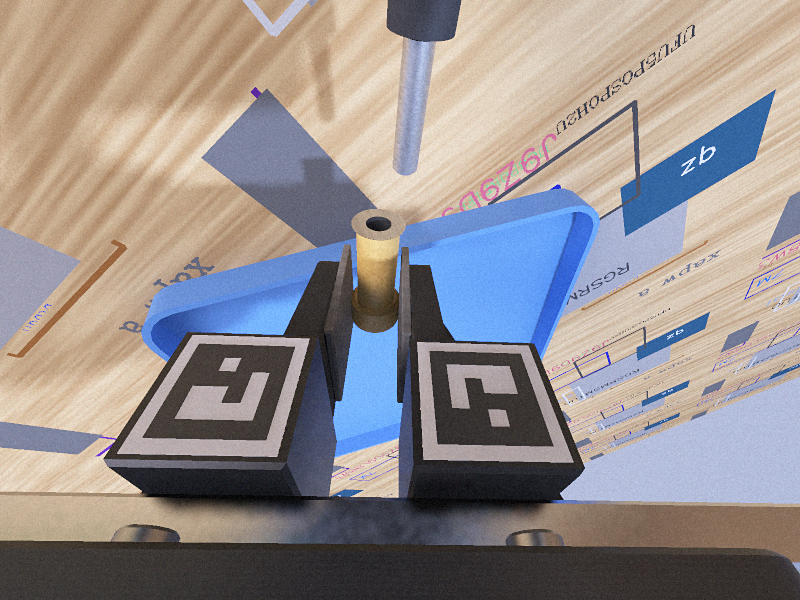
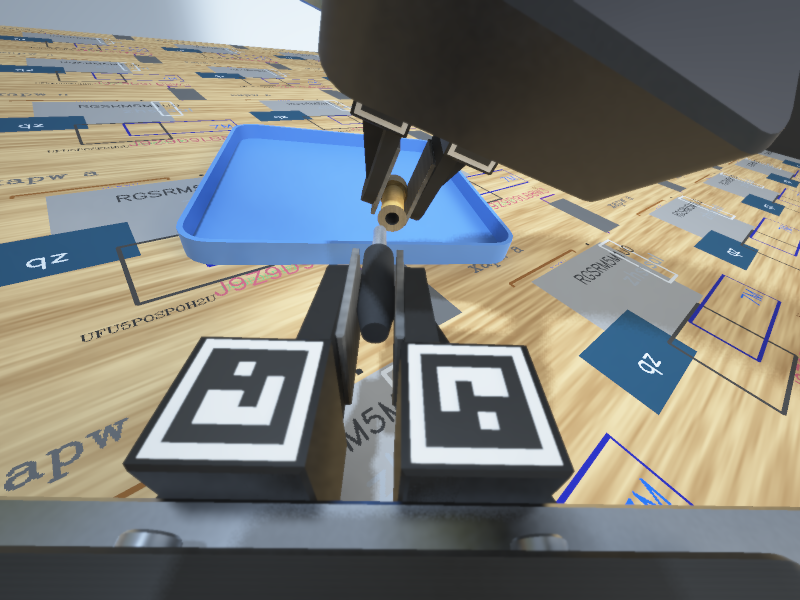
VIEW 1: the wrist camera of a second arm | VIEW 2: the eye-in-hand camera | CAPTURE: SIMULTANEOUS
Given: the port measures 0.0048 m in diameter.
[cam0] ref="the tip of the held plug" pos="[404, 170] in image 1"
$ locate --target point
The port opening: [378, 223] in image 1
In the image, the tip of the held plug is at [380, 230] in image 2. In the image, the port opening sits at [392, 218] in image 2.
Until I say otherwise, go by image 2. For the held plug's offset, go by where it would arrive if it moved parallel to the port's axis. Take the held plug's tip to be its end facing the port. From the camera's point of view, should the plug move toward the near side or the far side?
Toward the far side.
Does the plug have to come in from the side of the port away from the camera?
No
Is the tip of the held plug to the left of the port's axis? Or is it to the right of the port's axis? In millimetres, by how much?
4 mm left
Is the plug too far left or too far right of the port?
left
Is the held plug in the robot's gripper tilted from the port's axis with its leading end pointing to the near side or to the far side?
Far side
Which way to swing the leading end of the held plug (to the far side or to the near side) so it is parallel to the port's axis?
Near side
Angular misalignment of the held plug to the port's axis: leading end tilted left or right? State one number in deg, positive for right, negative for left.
-1
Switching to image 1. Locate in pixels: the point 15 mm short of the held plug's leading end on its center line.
[417, 60]
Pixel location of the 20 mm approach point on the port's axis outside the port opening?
[383, 100]
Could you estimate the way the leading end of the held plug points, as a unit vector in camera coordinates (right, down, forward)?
[-0.10, 0.59, 0.80]
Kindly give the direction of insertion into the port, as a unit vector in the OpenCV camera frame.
[-0.08, 0.68, 0.73]
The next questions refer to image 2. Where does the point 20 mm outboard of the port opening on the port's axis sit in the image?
[390, 250]
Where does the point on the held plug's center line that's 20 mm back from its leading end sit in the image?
[378, 260]
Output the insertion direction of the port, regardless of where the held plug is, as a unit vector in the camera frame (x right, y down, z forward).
[0.00, -0.66, 0.75]
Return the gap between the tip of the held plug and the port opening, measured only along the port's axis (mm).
10
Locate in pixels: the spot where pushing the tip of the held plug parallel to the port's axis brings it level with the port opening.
[381, 215]
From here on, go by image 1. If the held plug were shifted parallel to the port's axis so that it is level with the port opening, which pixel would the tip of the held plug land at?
[399, 224]
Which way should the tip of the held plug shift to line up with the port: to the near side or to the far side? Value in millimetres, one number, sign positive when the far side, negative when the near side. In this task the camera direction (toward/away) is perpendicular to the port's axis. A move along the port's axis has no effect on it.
0
